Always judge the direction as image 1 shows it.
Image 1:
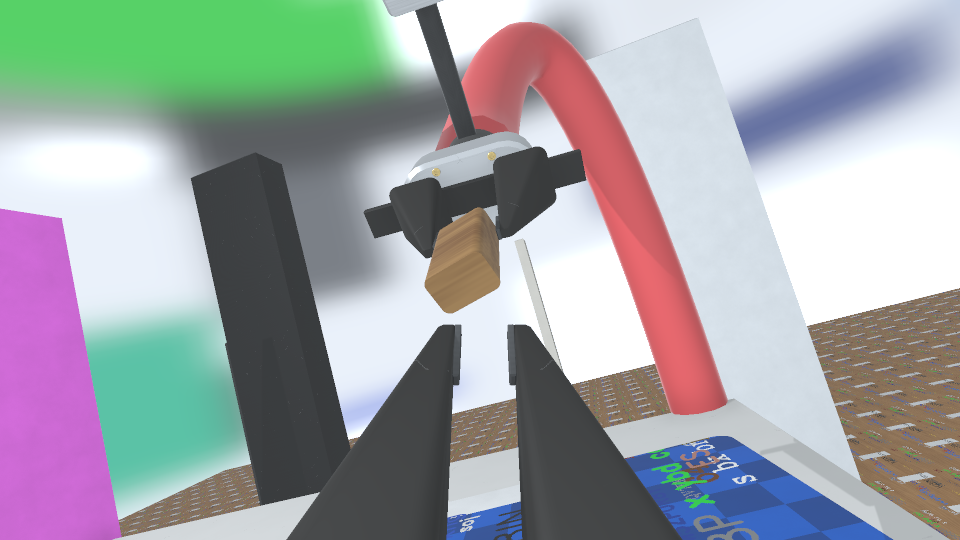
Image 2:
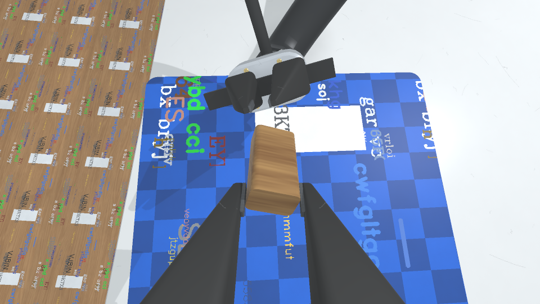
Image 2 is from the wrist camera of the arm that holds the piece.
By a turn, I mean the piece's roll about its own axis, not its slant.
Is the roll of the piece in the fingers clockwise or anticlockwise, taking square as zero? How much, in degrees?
Anticlockwise, 17 deg
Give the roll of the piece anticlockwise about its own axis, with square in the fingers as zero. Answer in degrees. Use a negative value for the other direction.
+17
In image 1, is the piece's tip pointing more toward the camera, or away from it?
Toward
